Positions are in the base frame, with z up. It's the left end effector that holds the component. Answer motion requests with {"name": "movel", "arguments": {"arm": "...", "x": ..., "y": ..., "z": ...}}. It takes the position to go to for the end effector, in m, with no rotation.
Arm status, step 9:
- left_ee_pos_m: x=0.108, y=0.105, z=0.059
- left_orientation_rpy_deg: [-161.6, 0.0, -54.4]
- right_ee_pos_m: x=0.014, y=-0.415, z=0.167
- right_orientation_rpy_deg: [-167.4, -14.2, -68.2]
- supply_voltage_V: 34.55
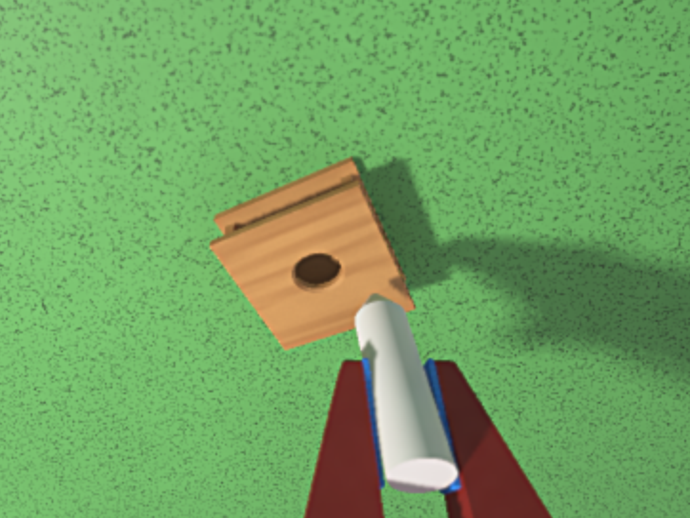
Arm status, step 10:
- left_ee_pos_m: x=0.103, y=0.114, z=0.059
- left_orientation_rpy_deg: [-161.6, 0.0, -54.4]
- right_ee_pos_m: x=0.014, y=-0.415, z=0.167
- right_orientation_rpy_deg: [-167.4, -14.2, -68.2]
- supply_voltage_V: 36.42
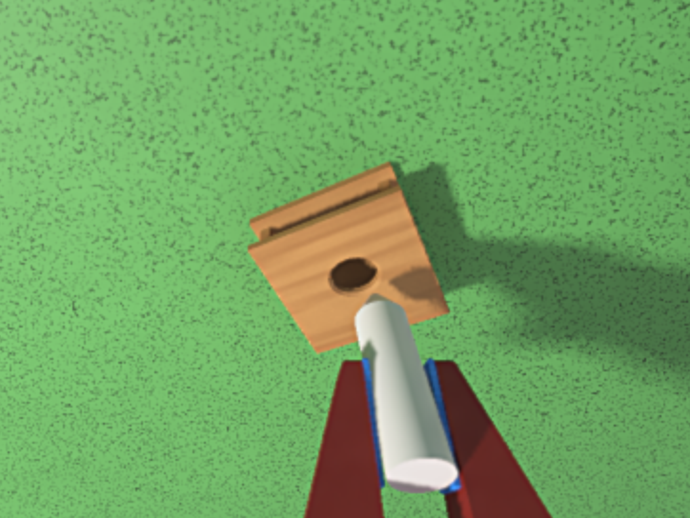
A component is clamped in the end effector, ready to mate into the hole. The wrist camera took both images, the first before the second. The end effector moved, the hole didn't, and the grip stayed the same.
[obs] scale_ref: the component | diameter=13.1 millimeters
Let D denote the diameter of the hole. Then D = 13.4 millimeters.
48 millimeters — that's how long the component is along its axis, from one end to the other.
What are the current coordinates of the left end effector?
x=0.103, y=0.114, z=0.059
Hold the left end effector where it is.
{"name": "movel", "arguments": {"arm": "left", "x": 0.103, "y": 0.114, "z": 0.059}}
